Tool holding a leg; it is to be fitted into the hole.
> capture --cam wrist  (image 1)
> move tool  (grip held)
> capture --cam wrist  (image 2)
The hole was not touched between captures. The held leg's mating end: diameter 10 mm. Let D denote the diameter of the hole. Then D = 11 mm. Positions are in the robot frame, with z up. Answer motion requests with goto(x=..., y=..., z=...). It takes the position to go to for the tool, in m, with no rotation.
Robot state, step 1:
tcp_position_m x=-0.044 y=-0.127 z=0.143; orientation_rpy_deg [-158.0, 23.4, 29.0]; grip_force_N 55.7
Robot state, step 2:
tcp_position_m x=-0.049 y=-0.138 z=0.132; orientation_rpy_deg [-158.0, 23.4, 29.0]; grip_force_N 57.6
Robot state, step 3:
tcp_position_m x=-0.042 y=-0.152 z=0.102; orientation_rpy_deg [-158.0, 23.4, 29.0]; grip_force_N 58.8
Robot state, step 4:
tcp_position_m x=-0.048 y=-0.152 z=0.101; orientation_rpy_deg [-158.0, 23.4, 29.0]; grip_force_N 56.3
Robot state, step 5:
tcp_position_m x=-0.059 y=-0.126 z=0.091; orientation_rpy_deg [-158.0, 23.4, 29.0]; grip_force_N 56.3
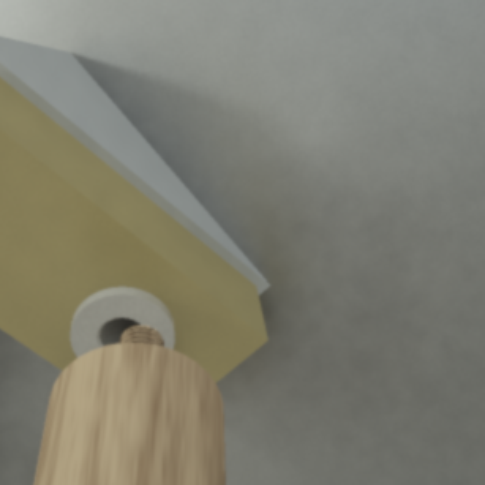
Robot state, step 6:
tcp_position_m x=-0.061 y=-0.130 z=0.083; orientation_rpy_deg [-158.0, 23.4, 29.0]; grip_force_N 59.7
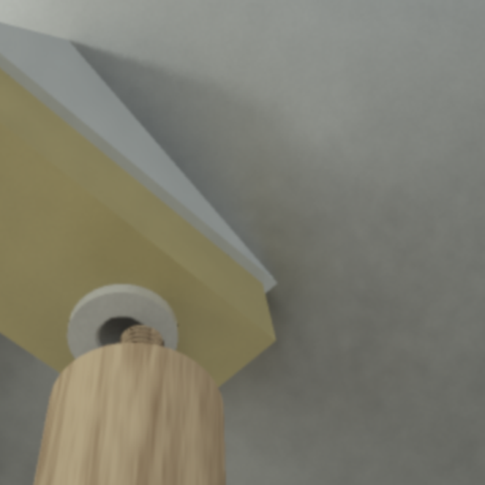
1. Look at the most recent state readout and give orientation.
[-158.0, 23.4, 29.0]
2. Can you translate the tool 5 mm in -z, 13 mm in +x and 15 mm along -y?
goto(x=-0.048, y=-0.145, z=0.078)
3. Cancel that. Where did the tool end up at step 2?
x=-0.049 y=-0.138 z=0.132
